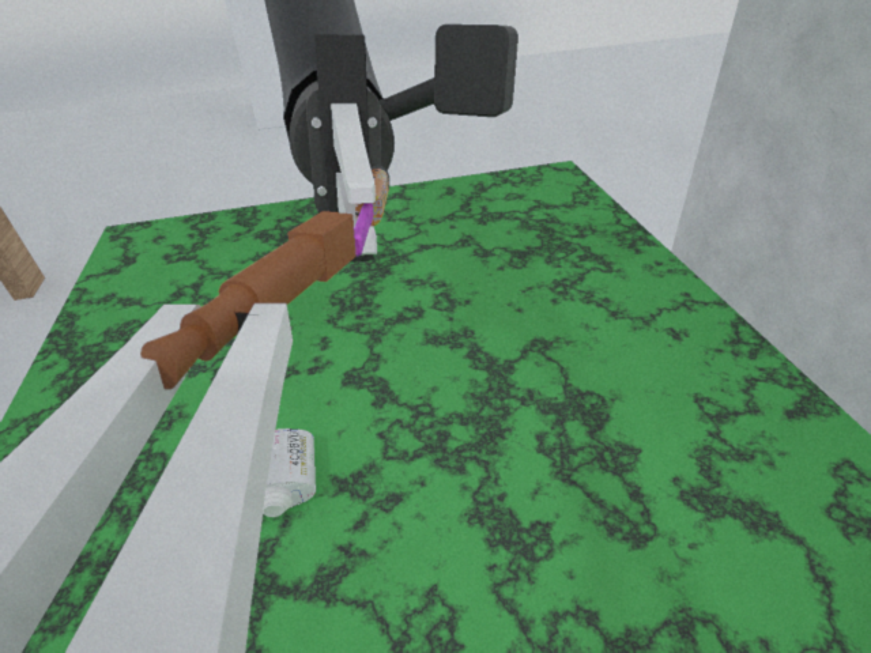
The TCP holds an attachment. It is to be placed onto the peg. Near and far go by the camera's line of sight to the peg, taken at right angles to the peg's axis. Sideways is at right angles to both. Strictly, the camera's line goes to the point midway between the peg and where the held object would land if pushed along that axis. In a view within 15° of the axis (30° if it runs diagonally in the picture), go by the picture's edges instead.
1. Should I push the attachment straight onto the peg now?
Not yet. Tilt the attachment's back end 15 degrees right and 8 degrees toward the camera, pivoting on its leading end. Shift the attachment 5.8 mm right and 2.1 mm away from the camera. Then guide it straight on.
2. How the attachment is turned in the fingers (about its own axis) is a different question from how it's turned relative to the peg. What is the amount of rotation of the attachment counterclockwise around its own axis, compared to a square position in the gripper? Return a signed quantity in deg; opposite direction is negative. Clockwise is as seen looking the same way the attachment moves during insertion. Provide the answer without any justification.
0
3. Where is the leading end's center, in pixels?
(339, 234)
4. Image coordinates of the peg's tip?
(356, 246)
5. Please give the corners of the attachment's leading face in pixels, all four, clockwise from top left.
(321, 210), (353, 213), (356, 257), (326, 253)
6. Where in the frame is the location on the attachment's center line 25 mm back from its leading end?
(297, 264)
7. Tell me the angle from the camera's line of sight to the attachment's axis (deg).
31 degrees
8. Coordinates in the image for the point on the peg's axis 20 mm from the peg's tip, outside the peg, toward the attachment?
(347, 271)
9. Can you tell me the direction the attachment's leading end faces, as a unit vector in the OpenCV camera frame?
[0.27, -0.46, 0.85]
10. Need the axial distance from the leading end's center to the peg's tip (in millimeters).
1.6 mm
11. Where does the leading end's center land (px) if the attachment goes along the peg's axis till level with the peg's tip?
(340, 232)
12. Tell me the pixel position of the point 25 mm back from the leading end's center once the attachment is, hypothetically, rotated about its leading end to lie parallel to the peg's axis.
(325, 264)
